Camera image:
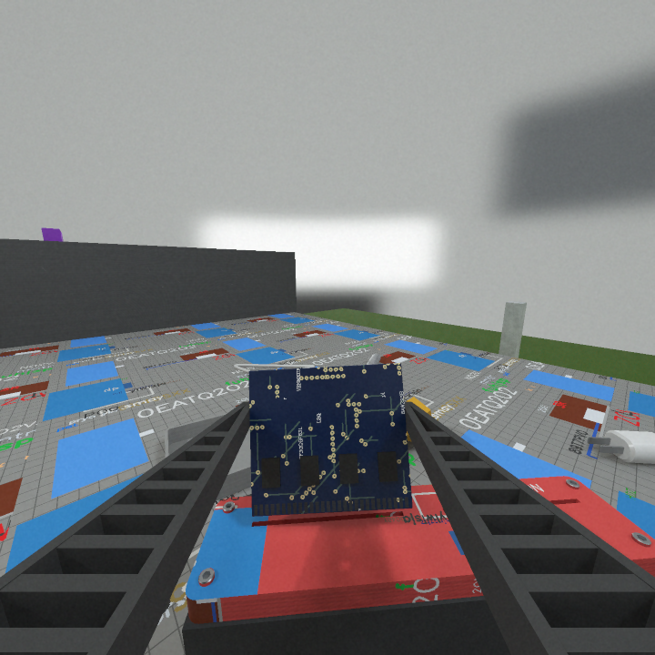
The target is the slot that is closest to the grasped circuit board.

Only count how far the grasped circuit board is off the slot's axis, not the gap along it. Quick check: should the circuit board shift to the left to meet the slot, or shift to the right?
It should shift to the left.

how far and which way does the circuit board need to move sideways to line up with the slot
1 mm left

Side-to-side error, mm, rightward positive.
1 mm

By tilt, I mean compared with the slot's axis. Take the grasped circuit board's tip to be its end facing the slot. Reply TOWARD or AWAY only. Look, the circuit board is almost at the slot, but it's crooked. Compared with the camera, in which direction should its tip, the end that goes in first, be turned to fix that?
AWAY

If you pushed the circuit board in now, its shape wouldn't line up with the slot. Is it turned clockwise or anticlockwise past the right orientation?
It's turned clockwise past it.

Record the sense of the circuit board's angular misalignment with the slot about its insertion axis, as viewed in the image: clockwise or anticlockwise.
clockwise

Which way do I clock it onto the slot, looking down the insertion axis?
Counterclockwise

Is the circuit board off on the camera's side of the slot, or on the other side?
the camera's side

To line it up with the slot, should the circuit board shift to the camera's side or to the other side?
the other side

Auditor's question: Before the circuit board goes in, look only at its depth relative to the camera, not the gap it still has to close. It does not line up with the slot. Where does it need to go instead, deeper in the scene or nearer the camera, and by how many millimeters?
Deeper in the scene, 4 mm

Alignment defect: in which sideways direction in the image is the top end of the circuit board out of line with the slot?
Left
